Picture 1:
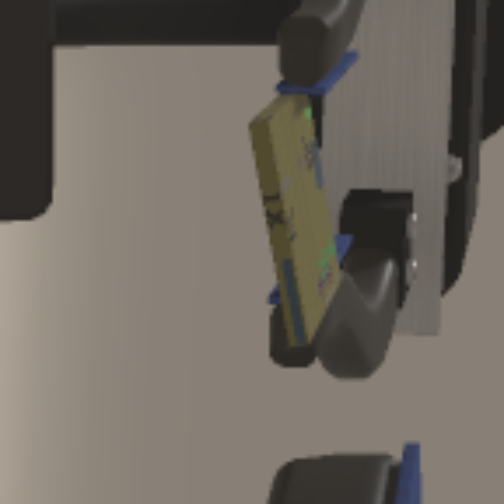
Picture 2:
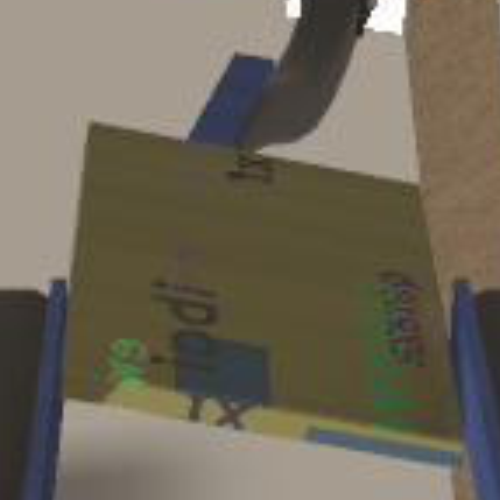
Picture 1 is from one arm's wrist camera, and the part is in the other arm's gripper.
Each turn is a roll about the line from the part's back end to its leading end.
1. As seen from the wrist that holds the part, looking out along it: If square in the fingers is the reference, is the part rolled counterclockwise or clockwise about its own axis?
Clockwise

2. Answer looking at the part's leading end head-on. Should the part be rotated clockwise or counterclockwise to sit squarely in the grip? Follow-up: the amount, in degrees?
12° clockwise

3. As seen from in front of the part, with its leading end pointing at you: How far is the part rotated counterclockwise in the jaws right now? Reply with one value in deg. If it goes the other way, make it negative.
12

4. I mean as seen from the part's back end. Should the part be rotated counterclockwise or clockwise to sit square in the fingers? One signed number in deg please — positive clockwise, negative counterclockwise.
-12
